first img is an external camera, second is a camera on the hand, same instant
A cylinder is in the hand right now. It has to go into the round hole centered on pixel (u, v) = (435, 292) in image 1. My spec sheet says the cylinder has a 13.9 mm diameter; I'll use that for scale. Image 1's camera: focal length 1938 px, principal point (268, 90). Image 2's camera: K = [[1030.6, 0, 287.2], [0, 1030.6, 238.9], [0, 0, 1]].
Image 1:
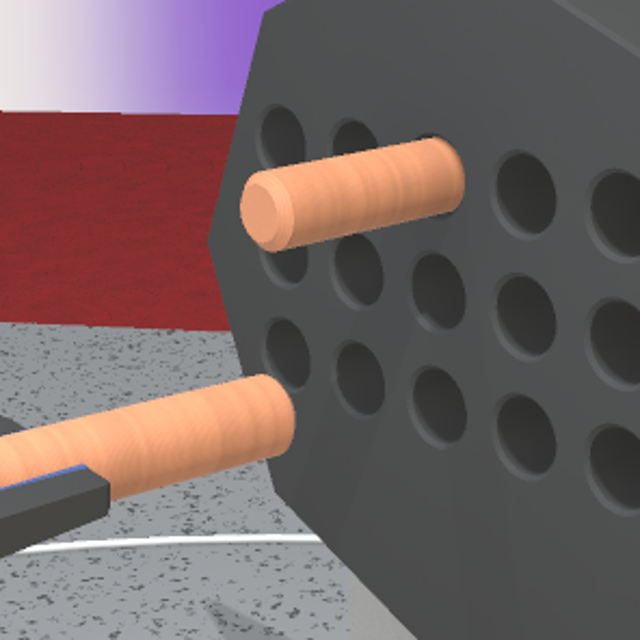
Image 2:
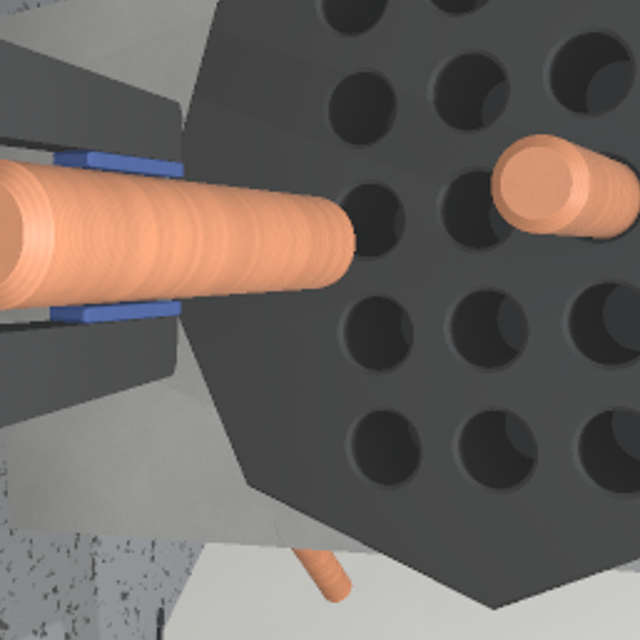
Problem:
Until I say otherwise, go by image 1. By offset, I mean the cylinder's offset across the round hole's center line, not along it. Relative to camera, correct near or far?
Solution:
Far
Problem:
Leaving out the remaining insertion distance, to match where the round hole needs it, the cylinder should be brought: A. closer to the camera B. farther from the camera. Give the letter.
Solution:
B
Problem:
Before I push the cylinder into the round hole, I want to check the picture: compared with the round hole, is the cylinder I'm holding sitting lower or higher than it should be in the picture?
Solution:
lower
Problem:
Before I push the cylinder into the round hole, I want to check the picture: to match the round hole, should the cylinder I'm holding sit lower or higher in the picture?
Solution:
higher
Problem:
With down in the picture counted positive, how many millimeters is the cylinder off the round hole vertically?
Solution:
13 mm
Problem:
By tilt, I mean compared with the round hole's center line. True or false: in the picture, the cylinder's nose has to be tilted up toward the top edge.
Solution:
True
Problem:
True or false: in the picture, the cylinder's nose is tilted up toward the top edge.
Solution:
False
